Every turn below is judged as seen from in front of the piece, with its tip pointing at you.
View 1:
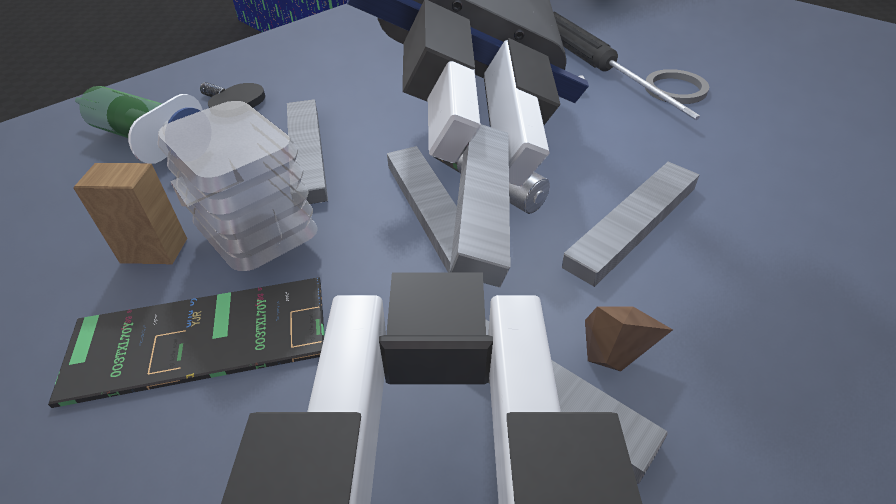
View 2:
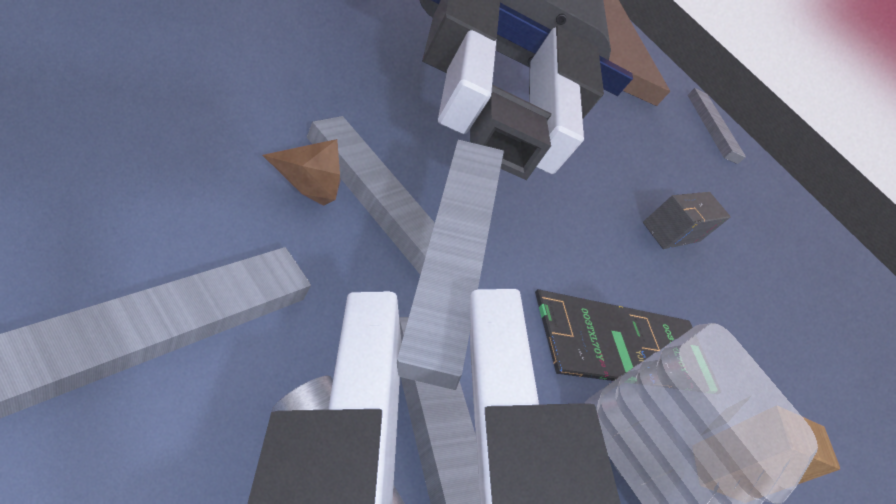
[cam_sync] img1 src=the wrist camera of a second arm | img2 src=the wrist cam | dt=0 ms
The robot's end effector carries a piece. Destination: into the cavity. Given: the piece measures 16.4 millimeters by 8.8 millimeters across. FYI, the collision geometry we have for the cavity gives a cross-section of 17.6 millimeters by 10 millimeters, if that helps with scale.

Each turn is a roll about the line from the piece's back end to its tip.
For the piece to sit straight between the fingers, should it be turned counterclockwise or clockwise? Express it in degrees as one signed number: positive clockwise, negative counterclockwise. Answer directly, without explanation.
9
